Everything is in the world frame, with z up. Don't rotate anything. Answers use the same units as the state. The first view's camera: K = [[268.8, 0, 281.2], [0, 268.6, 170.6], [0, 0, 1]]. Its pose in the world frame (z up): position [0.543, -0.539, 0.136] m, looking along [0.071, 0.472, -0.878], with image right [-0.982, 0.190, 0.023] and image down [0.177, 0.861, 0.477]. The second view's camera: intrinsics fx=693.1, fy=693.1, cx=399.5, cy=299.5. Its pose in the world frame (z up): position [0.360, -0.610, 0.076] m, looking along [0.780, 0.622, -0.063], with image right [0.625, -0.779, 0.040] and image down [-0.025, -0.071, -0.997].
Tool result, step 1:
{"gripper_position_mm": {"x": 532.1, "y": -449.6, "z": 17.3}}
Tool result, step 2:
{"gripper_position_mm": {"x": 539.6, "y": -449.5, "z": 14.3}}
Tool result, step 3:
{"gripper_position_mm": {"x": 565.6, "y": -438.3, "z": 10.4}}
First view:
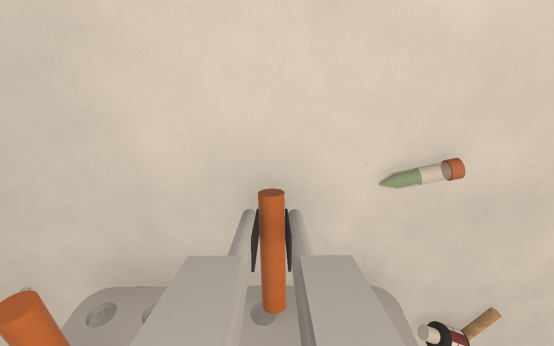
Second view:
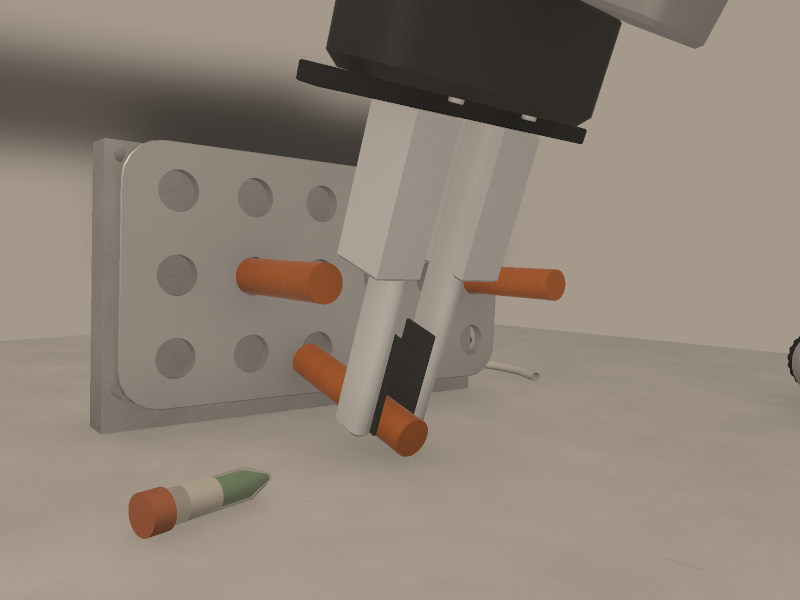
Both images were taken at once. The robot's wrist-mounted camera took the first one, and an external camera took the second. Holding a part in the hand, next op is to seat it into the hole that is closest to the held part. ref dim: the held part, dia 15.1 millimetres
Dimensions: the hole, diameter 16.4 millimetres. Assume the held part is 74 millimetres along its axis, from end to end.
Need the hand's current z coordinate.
10.4 mm

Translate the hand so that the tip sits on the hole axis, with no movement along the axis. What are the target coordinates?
{"x": 572.0, "y": -439.7, "z": 14.1}
